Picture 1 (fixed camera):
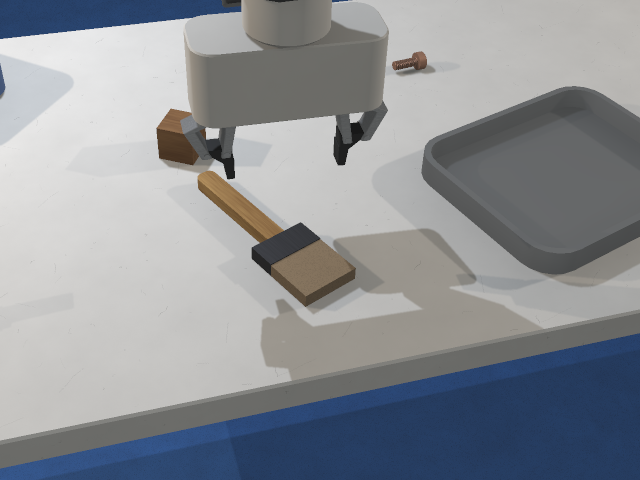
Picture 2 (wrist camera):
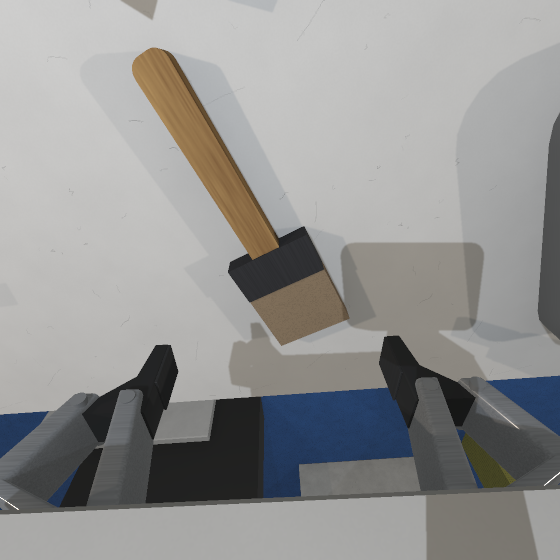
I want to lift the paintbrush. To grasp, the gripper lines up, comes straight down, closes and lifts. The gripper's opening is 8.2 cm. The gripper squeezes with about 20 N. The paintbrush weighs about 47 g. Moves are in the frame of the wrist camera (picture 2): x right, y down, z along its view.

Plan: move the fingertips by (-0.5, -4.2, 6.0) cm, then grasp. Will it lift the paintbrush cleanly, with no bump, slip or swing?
No.
